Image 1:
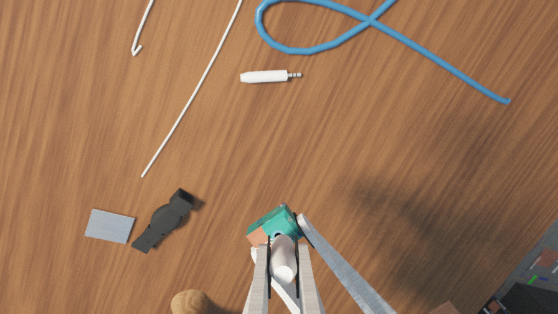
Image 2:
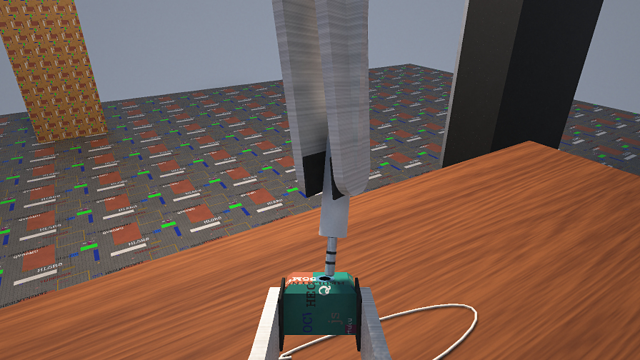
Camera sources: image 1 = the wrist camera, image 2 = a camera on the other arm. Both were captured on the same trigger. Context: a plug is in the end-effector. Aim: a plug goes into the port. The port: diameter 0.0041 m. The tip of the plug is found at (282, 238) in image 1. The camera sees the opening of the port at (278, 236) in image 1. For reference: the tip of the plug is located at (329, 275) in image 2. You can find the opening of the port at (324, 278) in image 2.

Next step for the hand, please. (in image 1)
Swing the plug's rear end 9 deg to the far side, pivoting on its tip. Move the plug 2.1 mm left. Then guide it straight in.
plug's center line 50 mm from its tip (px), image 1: (283, 270)
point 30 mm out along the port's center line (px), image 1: (278, 263)
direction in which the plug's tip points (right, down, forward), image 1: [0.01, 0.02, 1.00]
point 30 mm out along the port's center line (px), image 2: (324, 194)
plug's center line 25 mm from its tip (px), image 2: (335, 204)
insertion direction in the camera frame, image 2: [0.00, 1.00, 0.09]
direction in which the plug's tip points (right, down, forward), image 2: [-0.09, 1.00, -0.04]
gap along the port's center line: 1.5 mm
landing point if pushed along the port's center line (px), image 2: (329, 280)
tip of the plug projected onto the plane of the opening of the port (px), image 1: (282, 237)
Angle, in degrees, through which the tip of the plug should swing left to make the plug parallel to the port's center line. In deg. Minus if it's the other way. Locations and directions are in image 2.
-5
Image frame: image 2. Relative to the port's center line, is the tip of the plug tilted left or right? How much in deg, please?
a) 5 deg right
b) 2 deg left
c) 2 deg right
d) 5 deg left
d
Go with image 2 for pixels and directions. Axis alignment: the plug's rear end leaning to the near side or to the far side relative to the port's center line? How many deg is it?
far side, 8 deg
